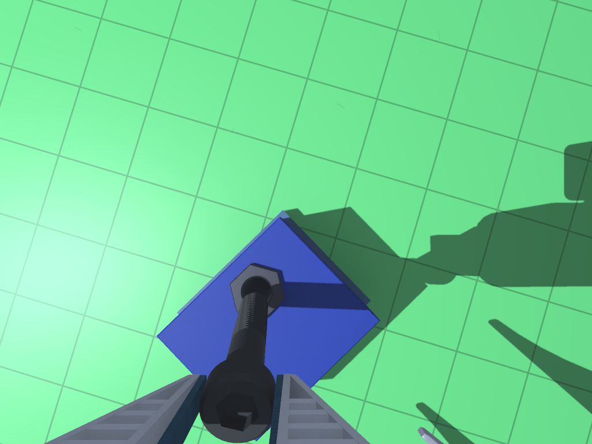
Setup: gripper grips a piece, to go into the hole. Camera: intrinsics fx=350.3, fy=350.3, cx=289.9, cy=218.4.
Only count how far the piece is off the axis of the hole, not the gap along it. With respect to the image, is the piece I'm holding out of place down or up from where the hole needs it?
down

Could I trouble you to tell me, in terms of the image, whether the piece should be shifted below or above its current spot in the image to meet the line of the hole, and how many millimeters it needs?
Above, 3 mm

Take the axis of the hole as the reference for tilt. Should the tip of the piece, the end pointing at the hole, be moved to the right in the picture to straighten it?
Yes

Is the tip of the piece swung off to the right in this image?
No.

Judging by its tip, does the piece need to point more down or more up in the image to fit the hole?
down

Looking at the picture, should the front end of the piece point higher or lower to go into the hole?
lower
